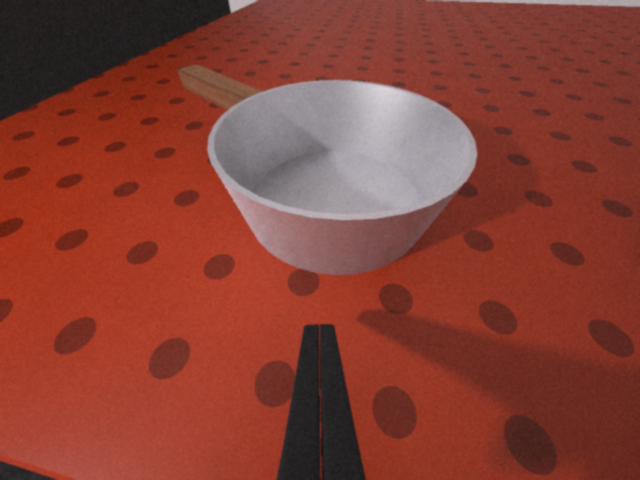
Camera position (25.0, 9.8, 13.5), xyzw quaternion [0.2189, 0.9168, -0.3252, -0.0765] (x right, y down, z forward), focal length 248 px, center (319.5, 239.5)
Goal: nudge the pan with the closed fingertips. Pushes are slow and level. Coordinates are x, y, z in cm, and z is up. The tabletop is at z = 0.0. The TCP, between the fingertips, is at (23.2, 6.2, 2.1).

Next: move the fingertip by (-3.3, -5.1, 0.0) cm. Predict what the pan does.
It slides along with almost no turn.

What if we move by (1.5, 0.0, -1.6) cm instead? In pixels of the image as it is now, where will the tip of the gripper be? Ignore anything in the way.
(291, 354)

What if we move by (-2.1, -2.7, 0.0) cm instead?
(331, 266)

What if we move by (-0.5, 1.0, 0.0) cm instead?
(339, 342)

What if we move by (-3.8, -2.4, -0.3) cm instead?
(360, 261)
